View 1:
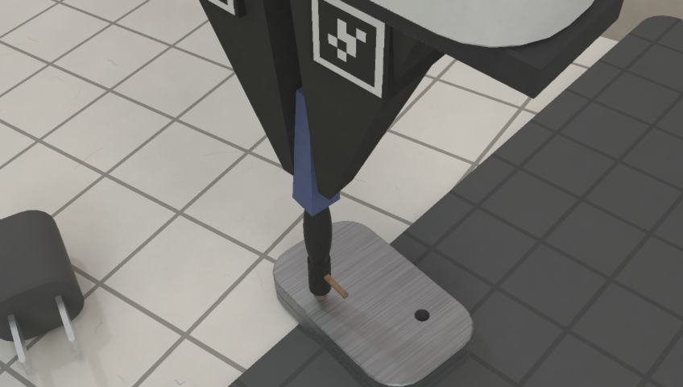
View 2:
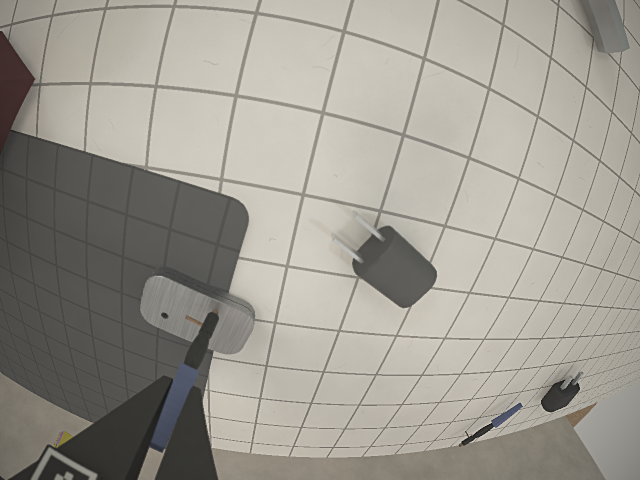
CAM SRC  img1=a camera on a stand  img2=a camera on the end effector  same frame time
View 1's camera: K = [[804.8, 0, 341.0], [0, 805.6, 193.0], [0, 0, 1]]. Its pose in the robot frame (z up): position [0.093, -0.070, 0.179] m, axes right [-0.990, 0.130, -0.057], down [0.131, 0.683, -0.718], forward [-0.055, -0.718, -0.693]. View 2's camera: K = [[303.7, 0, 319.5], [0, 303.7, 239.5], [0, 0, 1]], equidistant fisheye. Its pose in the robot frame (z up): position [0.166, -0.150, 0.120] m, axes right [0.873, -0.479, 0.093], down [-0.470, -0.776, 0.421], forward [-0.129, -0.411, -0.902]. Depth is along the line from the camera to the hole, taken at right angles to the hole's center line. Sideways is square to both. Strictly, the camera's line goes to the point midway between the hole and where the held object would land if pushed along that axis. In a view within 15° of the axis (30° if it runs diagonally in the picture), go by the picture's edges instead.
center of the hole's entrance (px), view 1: x=422, y=315
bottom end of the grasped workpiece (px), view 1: x=320, y=296
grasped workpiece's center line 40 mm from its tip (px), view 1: x=316, y=199
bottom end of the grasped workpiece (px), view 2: x=215, y=311
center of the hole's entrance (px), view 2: x=164, y=315
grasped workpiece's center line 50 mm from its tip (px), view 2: x=179, y=392
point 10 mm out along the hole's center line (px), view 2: x=158, y=328
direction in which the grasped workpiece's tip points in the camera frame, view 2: [-0.01, -0.37, 0.93]
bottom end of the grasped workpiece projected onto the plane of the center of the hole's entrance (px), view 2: x=215, y=311
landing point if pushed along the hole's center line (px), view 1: x=320, y=297
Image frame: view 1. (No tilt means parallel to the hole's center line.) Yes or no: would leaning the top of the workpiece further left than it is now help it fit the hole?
yes
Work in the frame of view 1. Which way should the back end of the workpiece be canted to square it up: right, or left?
It should be canted left.
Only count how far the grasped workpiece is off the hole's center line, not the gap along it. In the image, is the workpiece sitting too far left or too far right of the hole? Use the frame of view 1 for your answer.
Left
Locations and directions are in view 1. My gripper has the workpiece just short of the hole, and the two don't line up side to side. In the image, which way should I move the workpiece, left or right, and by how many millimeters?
Right, 26.7 mm
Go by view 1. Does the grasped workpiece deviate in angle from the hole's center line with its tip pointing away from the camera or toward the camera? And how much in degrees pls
away, 5 degrees
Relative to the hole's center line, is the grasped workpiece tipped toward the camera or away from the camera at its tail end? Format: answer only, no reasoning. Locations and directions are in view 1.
toward
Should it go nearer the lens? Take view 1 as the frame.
Yes
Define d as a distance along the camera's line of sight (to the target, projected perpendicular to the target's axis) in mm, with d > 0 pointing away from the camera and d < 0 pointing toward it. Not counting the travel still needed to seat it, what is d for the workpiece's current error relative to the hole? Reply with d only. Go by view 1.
7.6
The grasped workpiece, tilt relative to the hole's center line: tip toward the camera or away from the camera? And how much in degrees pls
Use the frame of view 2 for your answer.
away, 1 degree
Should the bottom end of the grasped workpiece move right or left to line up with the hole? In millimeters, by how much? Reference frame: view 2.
left, 22.3 mm
